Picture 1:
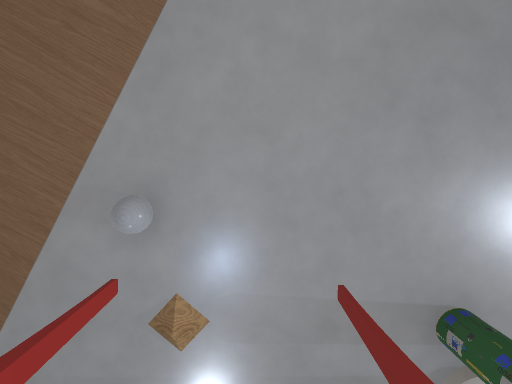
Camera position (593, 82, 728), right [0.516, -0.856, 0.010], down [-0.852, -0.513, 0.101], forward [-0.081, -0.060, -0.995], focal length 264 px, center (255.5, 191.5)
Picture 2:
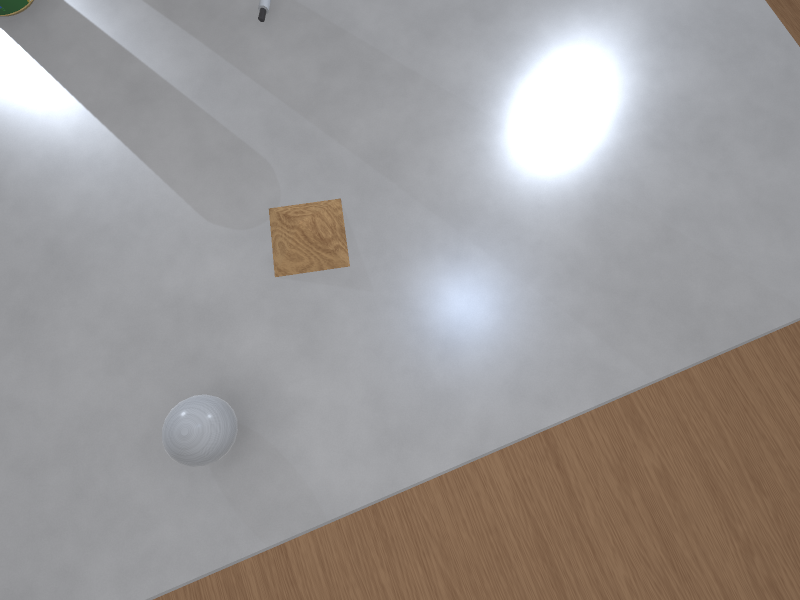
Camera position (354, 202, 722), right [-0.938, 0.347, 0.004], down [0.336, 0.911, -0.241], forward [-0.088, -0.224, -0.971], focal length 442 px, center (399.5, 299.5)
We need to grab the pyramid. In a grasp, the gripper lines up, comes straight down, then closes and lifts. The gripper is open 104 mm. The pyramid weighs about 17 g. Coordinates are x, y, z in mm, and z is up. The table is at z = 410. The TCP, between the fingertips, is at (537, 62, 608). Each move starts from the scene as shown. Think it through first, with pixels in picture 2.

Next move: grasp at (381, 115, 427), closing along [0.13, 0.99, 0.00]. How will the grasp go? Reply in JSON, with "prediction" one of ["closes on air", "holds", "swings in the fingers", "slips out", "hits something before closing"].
Open fingertips: (304, 231) and (331, 374)
Their height above the table: 17 mm
Way in: a finger hits the pyramid at (303, 223).
Answer: {"prediction": "hits something before closing"}

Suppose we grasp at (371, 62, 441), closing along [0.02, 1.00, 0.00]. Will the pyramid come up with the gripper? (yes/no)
Open fingertips: (283, 155) and (326, 288)
Their height above the table: 31 mm
Way in: clear.
Between the pads: nothing. They close 4 mm short of it.
Answer: no
